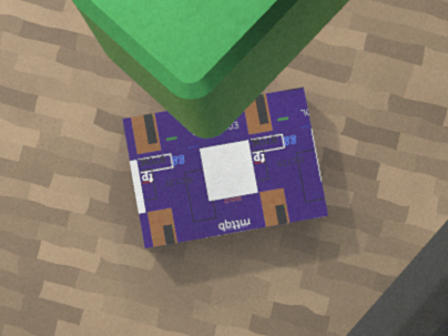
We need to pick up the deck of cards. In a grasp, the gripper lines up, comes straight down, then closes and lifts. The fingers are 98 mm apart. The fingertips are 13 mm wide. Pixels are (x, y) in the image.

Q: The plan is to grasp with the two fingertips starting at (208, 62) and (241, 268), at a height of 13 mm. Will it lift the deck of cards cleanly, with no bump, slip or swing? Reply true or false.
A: true
